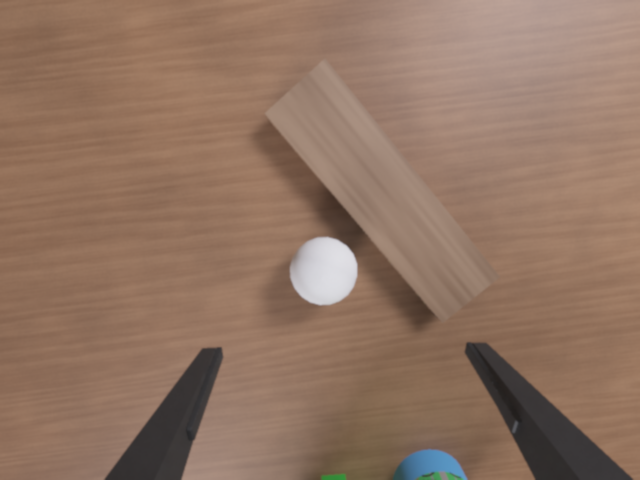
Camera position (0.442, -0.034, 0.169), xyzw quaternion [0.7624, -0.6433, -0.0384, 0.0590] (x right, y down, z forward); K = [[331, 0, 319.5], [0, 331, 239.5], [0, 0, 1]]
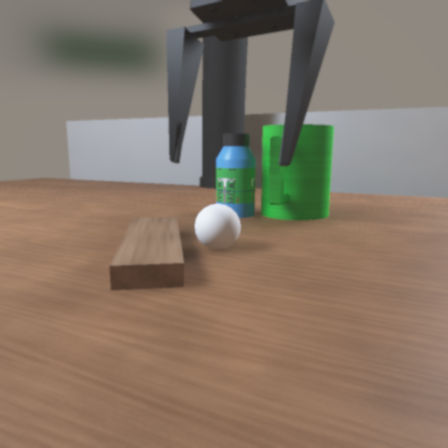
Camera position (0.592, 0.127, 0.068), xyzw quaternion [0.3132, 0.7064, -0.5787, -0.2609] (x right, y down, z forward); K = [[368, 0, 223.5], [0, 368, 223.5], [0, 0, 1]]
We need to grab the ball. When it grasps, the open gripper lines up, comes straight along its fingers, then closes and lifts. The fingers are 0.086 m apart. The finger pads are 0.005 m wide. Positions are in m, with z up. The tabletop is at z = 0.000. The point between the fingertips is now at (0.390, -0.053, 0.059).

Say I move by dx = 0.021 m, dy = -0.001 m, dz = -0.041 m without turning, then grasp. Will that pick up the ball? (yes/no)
yes

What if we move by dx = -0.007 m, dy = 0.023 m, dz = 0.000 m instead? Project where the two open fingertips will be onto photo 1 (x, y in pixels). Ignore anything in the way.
(155, 361) and (397, 356)
